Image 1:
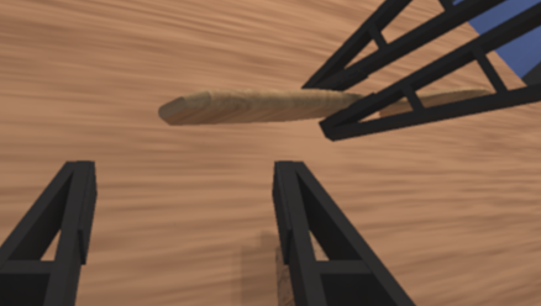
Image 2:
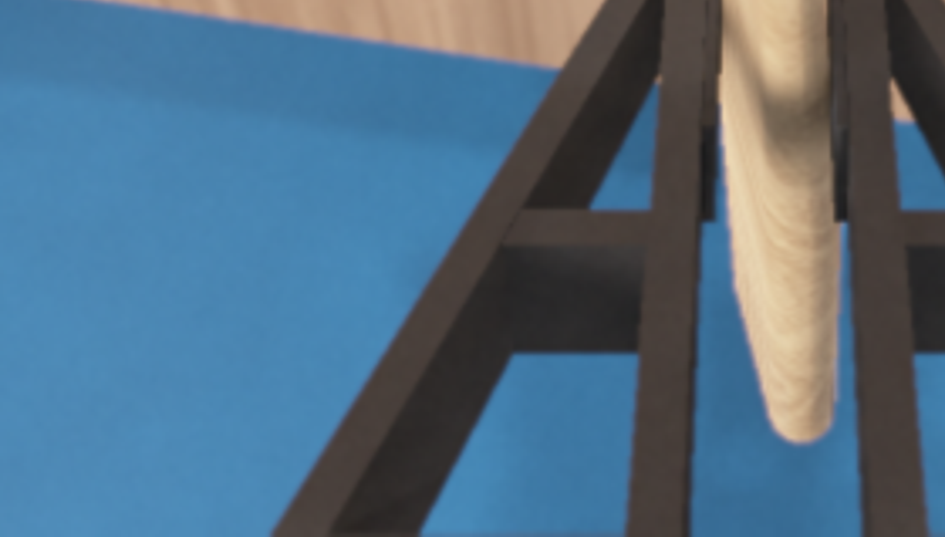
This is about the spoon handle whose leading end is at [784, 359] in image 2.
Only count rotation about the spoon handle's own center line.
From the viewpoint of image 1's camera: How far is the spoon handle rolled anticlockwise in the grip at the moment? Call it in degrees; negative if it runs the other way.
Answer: -15
